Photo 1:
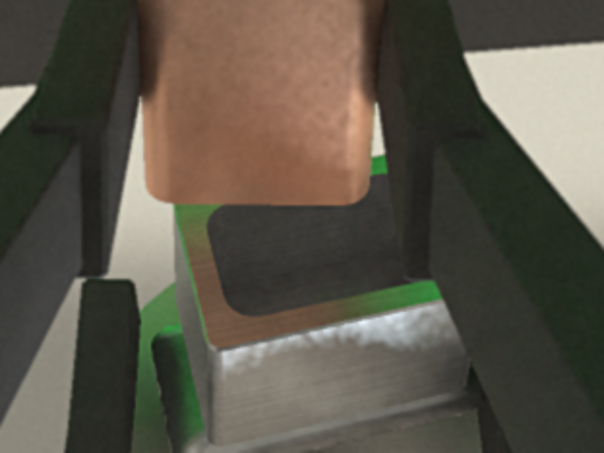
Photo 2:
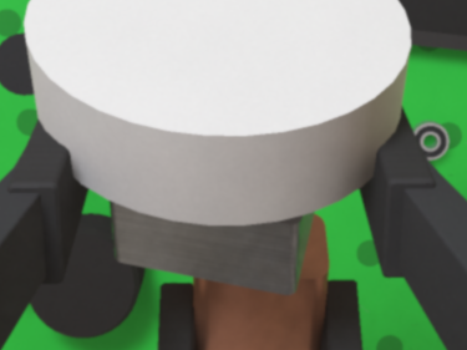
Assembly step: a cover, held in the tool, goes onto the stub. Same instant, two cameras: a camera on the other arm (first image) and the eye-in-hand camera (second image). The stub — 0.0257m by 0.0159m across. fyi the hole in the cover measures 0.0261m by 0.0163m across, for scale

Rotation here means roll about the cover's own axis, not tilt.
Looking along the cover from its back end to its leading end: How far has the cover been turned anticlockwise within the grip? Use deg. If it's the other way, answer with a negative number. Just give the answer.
-14
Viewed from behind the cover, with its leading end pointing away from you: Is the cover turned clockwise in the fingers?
yes
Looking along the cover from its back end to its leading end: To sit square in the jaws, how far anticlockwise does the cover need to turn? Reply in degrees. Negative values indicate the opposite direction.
+14
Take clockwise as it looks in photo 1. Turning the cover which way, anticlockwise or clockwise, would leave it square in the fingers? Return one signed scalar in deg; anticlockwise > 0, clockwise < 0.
-14
